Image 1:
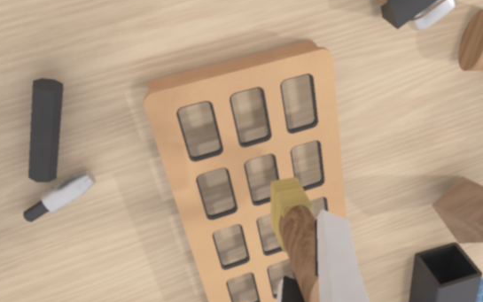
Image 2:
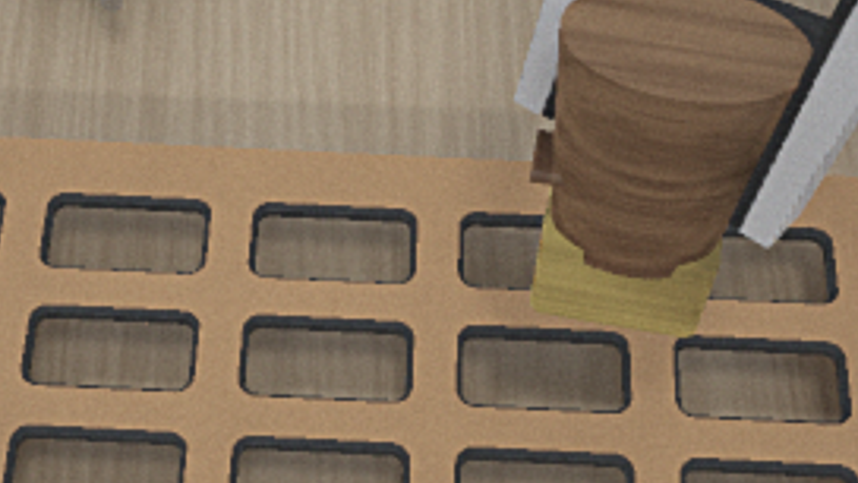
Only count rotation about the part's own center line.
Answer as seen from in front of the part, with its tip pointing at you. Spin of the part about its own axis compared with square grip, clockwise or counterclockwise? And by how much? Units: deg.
26° clockwise
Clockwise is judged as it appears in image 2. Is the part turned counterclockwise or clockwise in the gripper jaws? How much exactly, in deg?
26° counterclockwise
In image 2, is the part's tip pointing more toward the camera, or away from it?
away
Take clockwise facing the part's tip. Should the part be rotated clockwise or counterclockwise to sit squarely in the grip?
counterclockwise
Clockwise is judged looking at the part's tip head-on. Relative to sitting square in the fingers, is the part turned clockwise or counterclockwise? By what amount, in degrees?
26° clockwise
